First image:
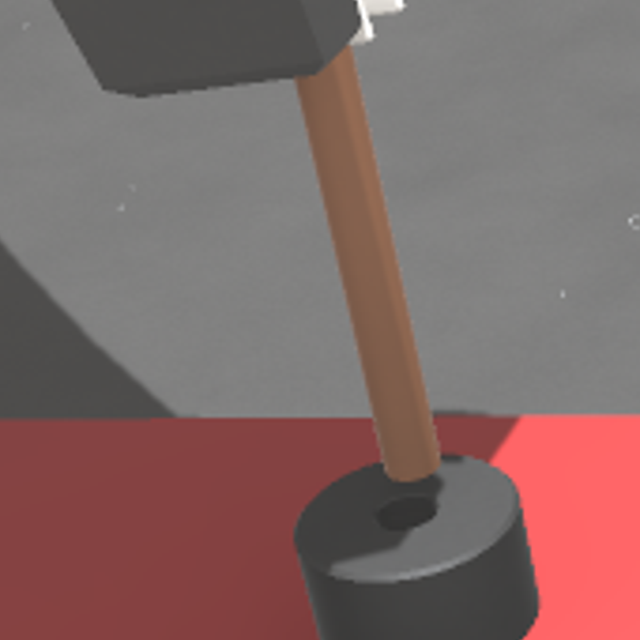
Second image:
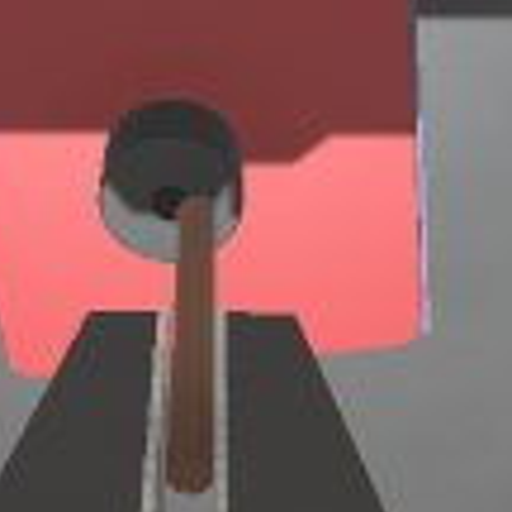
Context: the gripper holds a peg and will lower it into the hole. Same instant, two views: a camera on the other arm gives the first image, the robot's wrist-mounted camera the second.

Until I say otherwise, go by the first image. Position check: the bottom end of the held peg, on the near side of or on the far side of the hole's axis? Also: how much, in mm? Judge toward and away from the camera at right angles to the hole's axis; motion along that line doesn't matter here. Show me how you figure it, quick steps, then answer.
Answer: The first image: tip at (413, 465), hole at (406, 511)
The second image: tip at (197, 211), hole at (170, 204)
Let g be the gap along the axis, d the offset away from the first image's camera, and s the offset to the right in the first image
s ≈ 1.3 mm
In the first image it looks 3.4 mm out along the axis: 0.85 g + 0.52 d = 3.4
In the second image it looks 3.3 mm across the axis (right is positive): 0.84 d + 0.55 s = 3.3
Solving: g = 2.1 mm, d = 3.1 mm
So: 3.1 mm to the far side

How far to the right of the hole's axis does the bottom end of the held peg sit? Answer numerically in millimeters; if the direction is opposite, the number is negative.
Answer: 1.3

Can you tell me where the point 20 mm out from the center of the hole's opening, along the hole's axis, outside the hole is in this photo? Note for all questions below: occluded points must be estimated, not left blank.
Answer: (354, 287)

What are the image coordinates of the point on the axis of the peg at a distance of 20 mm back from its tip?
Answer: (362, 240)

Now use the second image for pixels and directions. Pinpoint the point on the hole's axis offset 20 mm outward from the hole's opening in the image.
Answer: (164, 301)

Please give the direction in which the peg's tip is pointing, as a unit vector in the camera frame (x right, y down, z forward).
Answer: [0.03, -0.42, 0.91]

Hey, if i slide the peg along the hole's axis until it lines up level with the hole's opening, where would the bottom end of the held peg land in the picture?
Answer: (197, 201)

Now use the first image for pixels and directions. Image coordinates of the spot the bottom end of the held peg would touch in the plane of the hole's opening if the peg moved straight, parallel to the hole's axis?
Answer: (418, 488)
